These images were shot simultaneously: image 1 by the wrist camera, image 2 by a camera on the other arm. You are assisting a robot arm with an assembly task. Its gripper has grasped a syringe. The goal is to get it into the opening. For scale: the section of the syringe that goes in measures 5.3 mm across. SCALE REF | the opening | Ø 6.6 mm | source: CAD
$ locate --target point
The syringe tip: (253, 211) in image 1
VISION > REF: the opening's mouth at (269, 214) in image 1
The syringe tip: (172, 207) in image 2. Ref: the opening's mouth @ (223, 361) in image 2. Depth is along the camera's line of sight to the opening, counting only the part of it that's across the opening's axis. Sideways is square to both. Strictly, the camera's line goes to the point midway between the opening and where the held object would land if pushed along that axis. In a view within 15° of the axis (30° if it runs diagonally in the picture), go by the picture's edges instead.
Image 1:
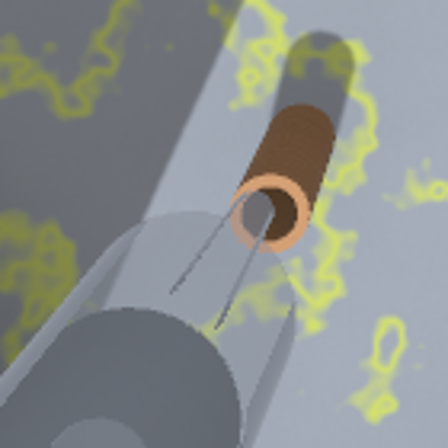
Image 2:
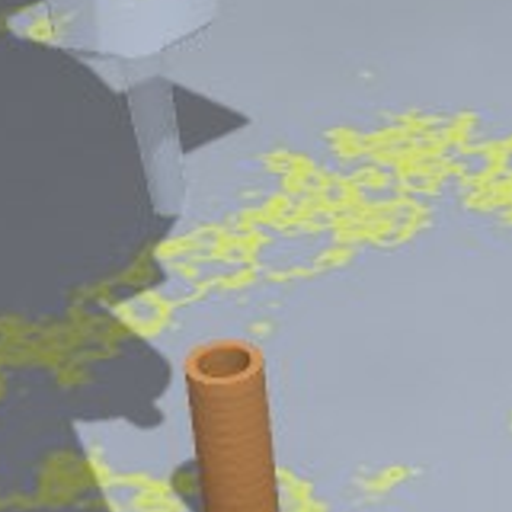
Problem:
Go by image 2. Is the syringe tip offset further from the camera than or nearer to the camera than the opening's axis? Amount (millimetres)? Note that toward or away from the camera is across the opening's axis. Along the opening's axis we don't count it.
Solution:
Further, 7.3 mm
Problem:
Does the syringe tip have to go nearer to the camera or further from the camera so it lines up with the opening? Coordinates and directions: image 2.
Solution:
Nearer
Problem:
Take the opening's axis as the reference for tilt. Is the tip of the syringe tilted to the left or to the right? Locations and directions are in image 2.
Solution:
The tip is tilted to the right.
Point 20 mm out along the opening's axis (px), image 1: (233, 301)
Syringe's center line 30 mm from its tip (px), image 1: (164, 359)
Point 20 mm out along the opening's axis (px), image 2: (205, 214)
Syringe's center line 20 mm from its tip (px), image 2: (140, 50)
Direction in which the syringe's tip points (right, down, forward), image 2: [0.16, 0.79, 0.59]
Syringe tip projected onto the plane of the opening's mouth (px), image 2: (188, 332)
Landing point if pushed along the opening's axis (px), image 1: (282, 145)
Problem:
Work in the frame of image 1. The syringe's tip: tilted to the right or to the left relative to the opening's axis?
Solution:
Right
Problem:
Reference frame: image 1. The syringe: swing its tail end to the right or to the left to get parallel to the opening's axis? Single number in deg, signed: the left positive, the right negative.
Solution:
-3.1
